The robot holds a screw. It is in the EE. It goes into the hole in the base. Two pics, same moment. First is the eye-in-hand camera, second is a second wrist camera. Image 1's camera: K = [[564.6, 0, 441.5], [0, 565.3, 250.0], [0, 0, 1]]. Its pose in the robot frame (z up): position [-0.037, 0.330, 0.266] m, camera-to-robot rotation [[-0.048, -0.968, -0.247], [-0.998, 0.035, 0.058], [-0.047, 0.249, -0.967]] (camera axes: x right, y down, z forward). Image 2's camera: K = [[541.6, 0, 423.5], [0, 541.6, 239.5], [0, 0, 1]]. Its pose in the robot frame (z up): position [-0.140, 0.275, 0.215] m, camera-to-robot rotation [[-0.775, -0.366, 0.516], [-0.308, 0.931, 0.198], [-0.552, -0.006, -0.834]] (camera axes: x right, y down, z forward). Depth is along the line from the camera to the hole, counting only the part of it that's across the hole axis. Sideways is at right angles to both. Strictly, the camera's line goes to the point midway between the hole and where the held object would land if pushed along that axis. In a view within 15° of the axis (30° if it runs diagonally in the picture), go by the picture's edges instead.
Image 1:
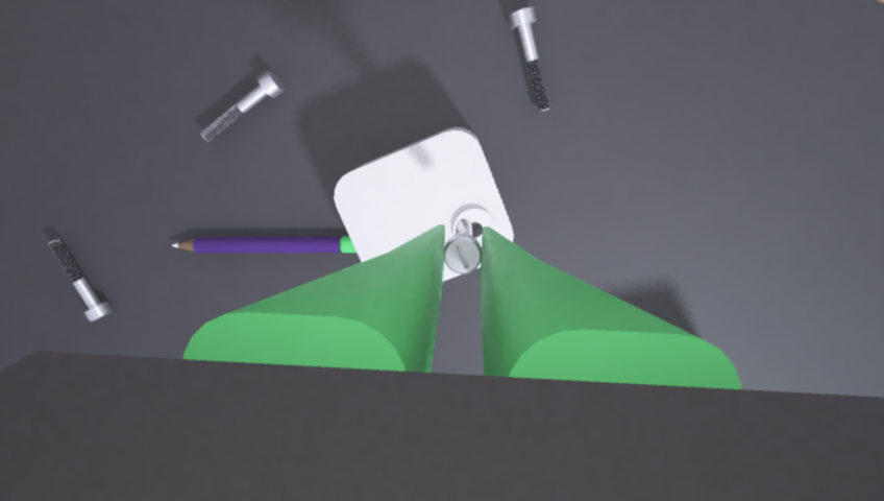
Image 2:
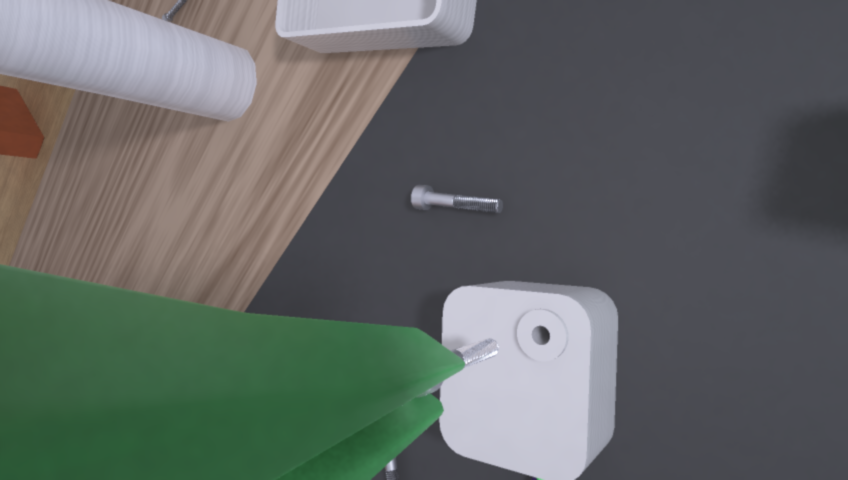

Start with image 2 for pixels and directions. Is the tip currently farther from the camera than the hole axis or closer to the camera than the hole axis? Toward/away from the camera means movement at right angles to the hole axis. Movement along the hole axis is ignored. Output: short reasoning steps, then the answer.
Image 2: tip at (490, 347), hole at (540, 335)
Image 1: tip at (464, 226), hole at (474, 229)
Let g be the gap along the axis, d the offset away from image 2's camera, and s the offset downward in image 2
s ≈ -1.9 mm
In image 2 it looks 16.0 mm out along the axis: 0.39 g + 0.92 d + 0.01 s = 16.0
In image 1 it looks -1.6 mm out along the axis: 0.21 g - 0.69 d + 0.69 s = -1.6
Solving: g = 23.3 mm, d = 7.5 mm
Answer: farther

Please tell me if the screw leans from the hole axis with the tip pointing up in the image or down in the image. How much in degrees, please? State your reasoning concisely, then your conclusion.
Tip at (490, 347)
10 mm back along its center line: (475, 352)
If it were straight, that would be at (475, 352)
The difference has a component of 0.0 px up in the image
At about 3.41 px/mm, that's 0.0 / 3.41 = 0.0 mm
Its back end leans asin(0.0 / 10) = 0° that way
Answer: 0 deg
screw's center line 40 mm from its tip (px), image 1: (462, 253)
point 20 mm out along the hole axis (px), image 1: (475, 241)
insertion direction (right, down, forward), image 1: [0.05, -0.25, 0.97]
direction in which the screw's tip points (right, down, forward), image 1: [0.05, -0.25, 0.97]
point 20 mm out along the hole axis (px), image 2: (517, 344)
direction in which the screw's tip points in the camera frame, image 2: [0.55, 0.01, 0.83]
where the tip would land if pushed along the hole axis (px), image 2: (520, 337)
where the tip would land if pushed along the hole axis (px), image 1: (464, 214)
